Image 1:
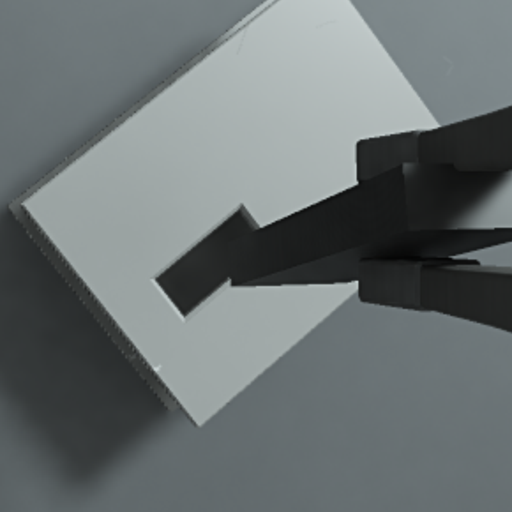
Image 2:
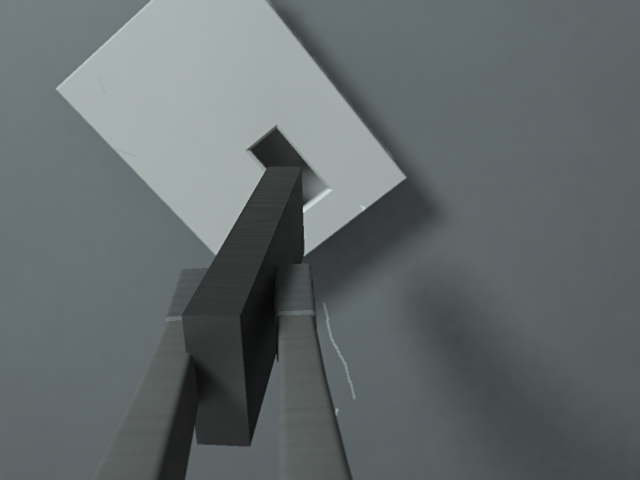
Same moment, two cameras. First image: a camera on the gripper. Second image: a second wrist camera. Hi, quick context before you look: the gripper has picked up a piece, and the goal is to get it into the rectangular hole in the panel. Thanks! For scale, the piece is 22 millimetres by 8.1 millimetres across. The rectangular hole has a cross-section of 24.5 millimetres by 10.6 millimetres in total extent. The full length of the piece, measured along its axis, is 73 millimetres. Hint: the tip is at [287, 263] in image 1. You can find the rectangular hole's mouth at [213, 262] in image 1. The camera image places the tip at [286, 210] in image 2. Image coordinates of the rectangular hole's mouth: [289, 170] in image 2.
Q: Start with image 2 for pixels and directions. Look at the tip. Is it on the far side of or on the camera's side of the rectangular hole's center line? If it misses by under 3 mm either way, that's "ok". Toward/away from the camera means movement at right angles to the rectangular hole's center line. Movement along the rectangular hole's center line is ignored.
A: ok
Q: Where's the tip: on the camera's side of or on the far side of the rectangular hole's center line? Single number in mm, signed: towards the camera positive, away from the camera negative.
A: 1.6
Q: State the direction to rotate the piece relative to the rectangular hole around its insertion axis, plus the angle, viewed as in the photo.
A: counterclockwise, 37°
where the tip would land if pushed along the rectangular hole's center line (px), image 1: [220, 257]
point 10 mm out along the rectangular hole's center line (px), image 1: [227, 264]
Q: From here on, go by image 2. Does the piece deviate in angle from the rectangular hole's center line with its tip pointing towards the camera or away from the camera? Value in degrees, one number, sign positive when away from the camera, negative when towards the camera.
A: 0
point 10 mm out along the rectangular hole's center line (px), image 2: [290, 180]
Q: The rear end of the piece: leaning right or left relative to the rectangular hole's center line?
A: left
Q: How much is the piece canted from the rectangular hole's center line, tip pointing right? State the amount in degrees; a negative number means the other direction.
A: 8
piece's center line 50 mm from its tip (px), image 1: [407, 222]
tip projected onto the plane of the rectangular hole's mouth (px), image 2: [285, 165]
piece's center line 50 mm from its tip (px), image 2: [247, 308]
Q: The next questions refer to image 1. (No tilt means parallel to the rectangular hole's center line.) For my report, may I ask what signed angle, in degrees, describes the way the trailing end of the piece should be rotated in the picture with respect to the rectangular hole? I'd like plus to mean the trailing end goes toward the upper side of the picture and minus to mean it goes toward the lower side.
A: -8°
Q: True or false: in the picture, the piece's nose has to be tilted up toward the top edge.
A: True
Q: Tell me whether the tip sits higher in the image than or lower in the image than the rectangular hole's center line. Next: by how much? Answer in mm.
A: higher, 1.4 mm
